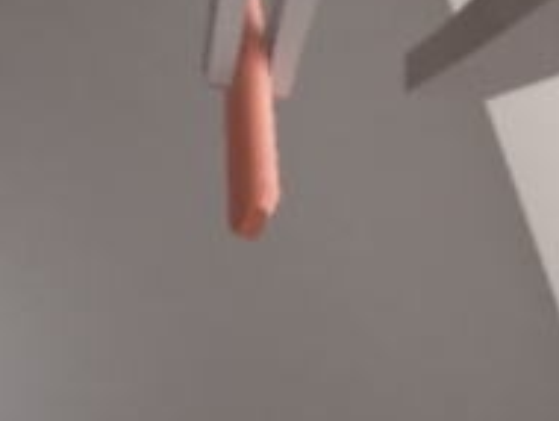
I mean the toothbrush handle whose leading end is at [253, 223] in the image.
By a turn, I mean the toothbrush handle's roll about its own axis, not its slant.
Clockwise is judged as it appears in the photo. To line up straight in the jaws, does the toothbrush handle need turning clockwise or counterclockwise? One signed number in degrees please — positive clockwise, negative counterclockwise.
-6
